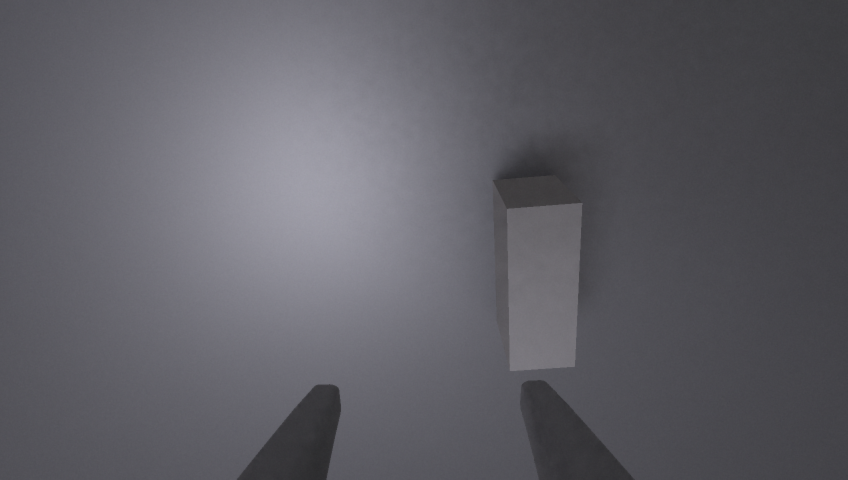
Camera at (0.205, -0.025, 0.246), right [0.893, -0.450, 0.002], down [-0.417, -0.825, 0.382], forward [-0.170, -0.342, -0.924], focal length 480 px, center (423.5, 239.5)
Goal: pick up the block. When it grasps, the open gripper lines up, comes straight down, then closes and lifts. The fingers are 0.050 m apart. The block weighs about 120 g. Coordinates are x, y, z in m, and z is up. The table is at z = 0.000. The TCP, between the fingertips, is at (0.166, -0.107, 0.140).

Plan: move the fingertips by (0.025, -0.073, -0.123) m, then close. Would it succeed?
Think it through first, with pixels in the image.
Open fingertips: (481, 324) and (571, 322)
Their height above the table: 0.017 m
Way in: clear.
The fingers overlap it by 0.030 m from their tips.
Width at the pads: 0.032 m
Once gripped, the pads press on it head-on.
Weight: about 120 g
Center of mass: (532, 271), 0.036 m horizontally from the middle of where it's gripped
The pads can hold that.
Answer: Yes
